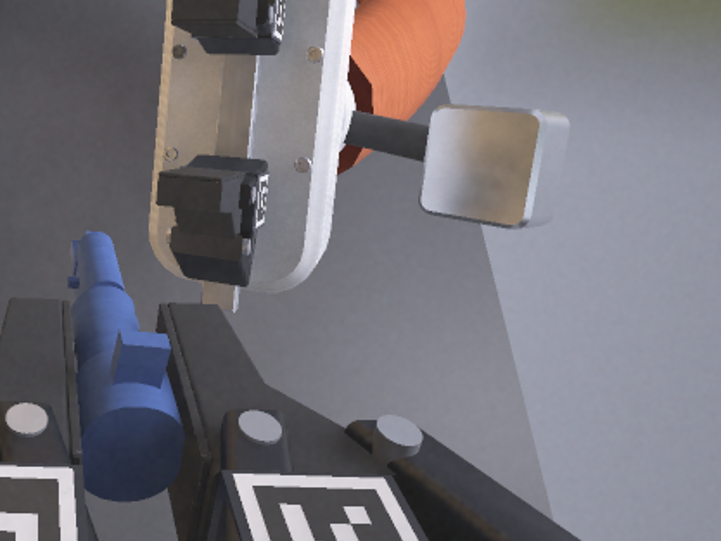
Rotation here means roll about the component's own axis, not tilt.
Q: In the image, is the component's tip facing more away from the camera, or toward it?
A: away
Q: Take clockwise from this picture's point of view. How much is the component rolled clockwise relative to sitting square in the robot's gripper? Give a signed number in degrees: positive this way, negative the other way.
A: 6
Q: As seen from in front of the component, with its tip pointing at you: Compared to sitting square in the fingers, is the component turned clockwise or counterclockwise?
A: counterclockwise
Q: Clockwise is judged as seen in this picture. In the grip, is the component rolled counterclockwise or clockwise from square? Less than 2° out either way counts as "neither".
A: clockwise
